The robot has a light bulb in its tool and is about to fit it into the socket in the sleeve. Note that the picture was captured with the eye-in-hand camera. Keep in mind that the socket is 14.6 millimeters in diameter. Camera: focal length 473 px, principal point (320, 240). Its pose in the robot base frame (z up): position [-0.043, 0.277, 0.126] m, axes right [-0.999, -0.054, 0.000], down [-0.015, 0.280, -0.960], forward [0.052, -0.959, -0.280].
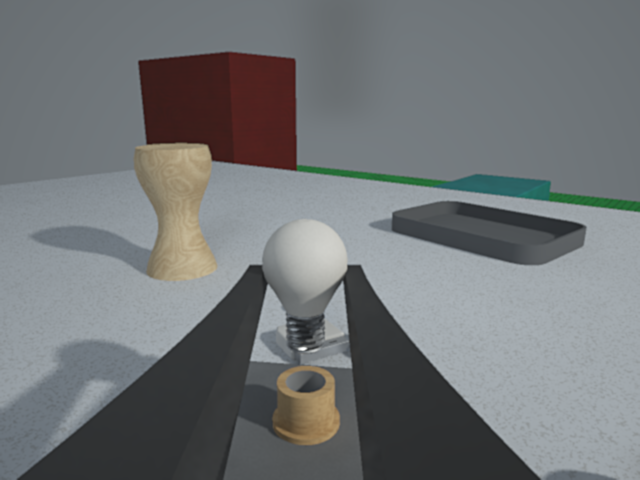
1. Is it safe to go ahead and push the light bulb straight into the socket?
Yes. It's lined up and straight, so slide it straight in.
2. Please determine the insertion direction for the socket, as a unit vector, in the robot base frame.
[0.00, 0.00, -1.00]
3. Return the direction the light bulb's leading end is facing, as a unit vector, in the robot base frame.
[0.00, 0.00, -1.00]
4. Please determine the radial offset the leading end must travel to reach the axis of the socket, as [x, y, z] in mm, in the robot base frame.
[0.0, 0.0, 0.0]
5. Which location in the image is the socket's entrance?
(305, 381)
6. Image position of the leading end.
(305, 344)
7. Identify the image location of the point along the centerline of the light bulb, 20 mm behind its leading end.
(305, 292)
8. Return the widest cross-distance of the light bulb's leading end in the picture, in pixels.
38
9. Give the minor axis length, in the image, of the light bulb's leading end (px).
18
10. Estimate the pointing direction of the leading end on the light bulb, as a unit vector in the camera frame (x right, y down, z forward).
[0.00, 0.96, 0.28]
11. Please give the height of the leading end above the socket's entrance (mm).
15
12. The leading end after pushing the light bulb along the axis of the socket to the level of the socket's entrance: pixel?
(305, 381)
